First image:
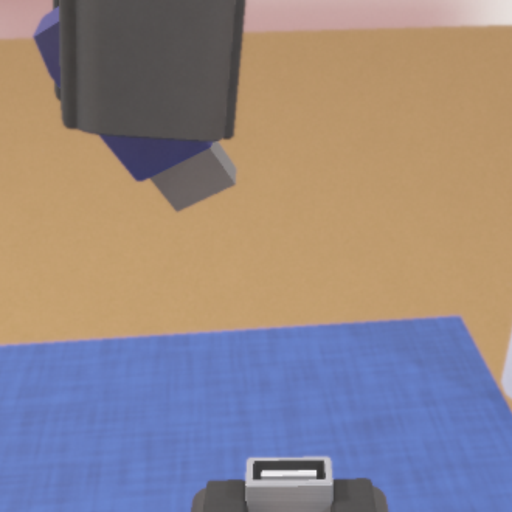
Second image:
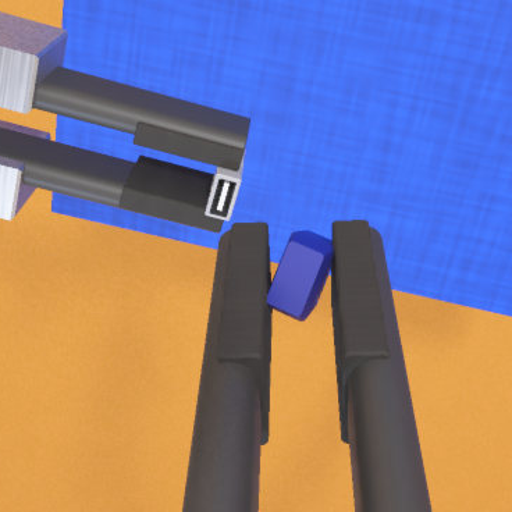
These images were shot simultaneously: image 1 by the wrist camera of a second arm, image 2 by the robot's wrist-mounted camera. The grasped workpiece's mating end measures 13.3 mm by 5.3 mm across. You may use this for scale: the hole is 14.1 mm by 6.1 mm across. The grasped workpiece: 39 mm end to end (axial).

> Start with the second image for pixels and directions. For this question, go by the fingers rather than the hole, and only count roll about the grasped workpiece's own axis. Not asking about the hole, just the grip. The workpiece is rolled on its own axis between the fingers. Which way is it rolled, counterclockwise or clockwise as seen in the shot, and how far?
Clockwise, 24.0°
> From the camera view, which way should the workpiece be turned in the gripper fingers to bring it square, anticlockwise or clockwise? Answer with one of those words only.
anticlockwise
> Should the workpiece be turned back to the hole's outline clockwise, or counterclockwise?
counterclockwise
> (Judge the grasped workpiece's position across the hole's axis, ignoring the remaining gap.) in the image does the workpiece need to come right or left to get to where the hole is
left
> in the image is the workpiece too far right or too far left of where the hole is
too far right
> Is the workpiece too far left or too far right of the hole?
right
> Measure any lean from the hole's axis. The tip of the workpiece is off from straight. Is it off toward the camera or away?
away
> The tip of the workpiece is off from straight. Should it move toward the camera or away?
toward
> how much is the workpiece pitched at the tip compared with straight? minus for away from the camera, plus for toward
-31.4°
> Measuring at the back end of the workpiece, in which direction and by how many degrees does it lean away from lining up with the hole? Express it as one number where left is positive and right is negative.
+10.2°
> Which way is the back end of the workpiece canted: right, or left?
It's canted left.
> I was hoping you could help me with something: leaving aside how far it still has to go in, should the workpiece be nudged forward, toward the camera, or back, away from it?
back
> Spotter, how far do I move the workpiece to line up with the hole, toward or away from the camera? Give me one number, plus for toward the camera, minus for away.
-10 mm
